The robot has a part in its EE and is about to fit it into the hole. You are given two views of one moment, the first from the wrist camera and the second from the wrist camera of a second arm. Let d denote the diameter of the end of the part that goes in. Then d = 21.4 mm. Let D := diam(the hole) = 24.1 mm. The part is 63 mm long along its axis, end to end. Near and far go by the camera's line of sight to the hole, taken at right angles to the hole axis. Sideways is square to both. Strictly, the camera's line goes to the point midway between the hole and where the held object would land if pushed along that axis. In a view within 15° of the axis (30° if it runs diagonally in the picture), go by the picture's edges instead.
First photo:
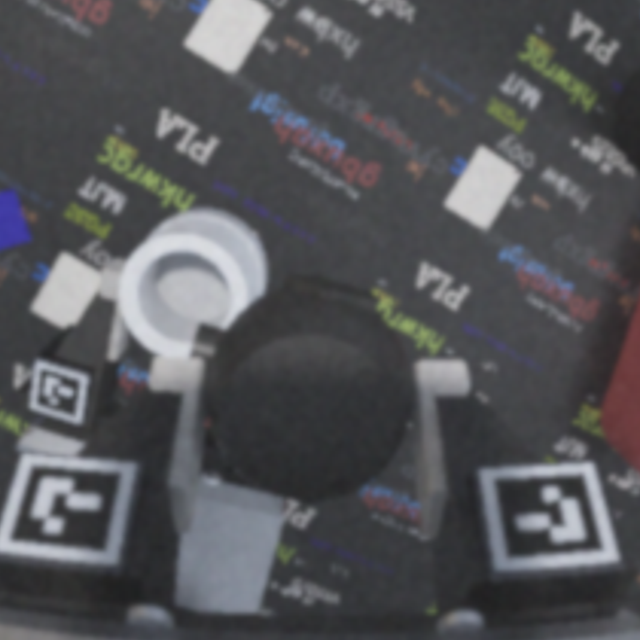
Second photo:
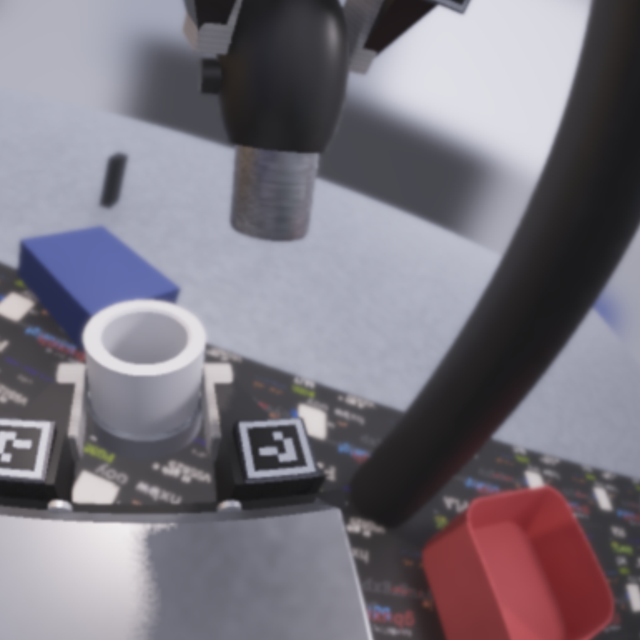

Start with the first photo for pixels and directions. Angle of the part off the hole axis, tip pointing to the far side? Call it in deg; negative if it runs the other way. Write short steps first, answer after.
If it were straight, the part would be seen about 18° from end-on
It's seen about 11° from end-on
Its tail end leans 18 - 11 = 7° to the near side, so its tip points to the far side
Final answer: +7
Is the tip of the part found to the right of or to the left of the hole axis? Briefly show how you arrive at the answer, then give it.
Tip at (310, 335), hole at (182, 298)
Gap along the axis ≈ 28.1 mm
Pushed straight in, it lands at (316, 301)
Its miss has a component of 121.6 px right
Scale that way ≈ 4.01 px/mm
Offset = 121.6 / 4.01 = 30.3 mm
Final answer: right
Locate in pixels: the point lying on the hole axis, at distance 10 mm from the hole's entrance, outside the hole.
(174, 308)
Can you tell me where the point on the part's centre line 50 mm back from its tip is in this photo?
(309, 397)
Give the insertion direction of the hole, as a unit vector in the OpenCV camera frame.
[0.06, -0.08, 1.00]
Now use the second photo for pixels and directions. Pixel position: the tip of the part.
(268, 228)
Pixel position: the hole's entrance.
(144, 334)
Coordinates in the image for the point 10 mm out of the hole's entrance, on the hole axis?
(144, 303)
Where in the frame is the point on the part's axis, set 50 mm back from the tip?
(283, 35)
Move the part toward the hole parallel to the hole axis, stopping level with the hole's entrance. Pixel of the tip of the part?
(256, 316)
